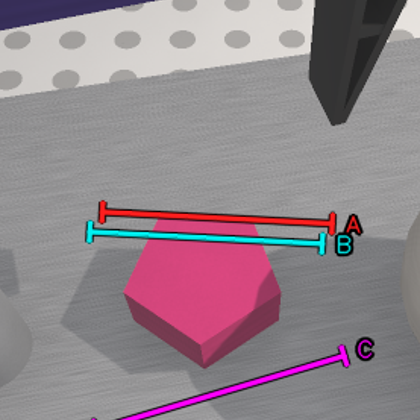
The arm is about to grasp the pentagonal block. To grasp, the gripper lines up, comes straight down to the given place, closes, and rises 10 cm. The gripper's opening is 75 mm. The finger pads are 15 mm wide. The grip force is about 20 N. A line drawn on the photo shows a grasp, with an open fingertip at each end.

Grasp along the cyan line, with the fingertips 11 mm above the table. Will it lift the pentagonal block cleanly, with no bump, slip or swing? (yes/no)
yes
